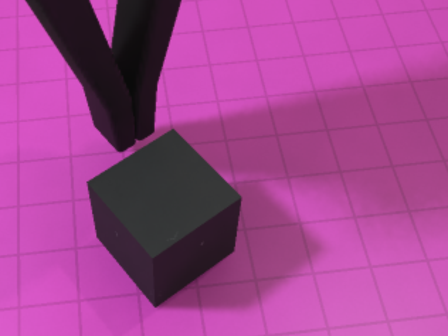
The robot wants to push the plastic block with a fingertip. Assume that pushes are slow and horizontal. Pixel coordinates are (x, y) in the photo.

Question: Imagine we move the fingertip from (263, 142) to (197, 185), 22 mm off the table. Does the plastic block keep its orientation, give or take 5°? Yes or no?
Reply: Yes
